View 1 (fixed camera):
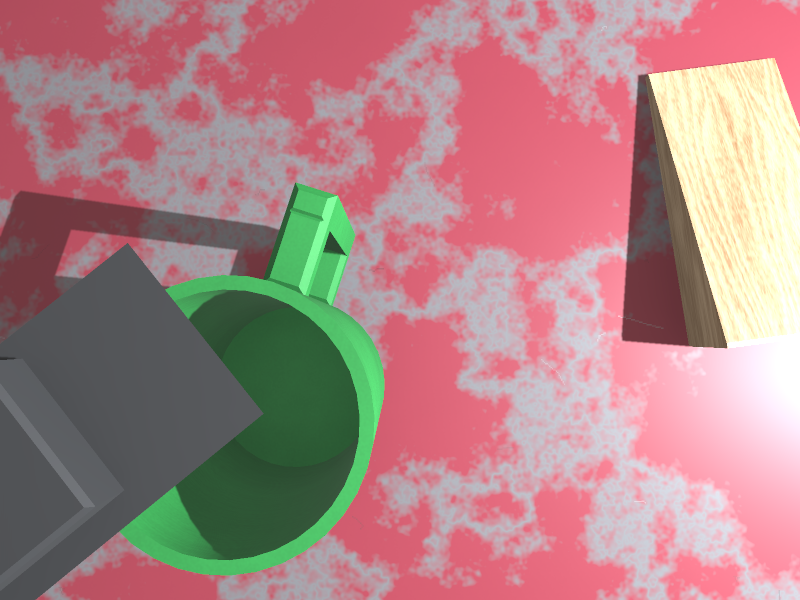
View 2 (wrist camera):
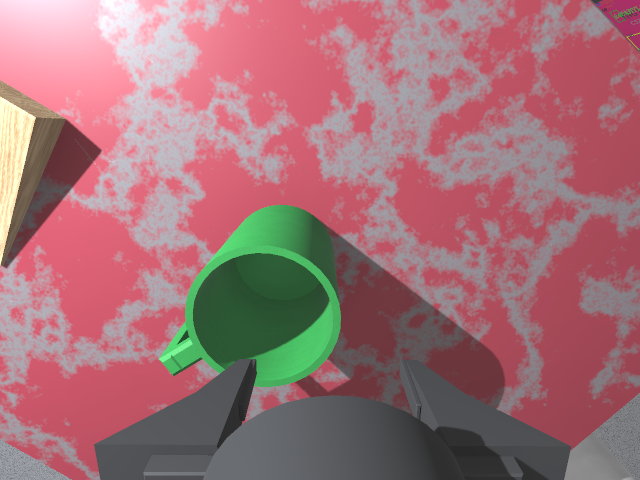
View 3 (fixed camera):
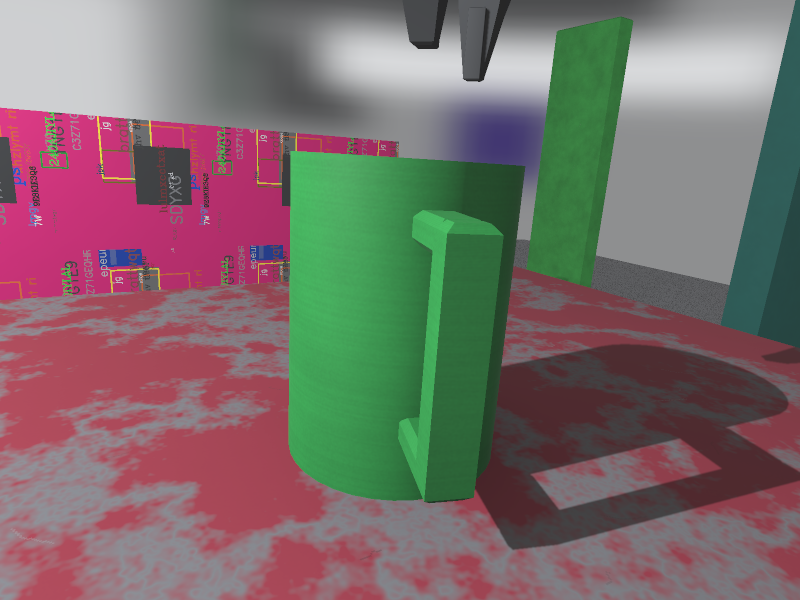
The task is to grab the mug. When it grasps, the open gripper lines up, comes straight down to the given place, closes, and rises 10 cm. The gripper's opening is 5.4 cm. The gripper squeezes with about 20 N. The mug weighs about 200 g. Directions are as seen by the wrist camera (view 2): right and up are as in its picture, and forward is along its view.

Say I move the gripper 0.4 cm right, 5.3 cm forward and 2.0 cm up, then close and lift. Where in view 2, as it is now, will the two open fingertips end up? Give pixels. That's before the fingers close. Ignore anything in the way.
(282, 294) and (387, 294)

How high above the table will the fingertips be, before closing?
7.0 cm

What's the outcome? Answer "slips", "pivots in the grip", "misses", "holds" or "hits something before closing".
holds

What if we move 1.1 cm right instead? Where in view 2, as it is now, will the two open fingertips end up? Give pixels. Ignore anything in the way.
(285, 366) and (428, 367)

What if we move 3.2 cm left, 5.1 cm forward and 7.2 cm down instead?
(209, 476) and (315, 476)
